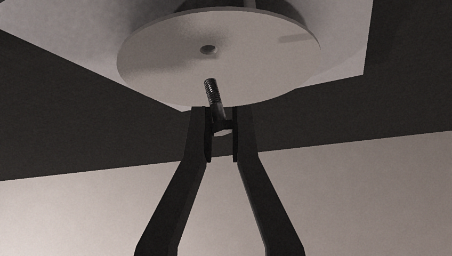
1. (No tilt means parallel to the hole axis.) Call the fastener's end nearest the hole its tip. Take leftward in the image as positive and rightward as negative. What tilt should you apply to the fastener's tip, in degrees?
-11°

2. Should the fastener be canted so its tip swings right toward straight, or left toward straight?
Right
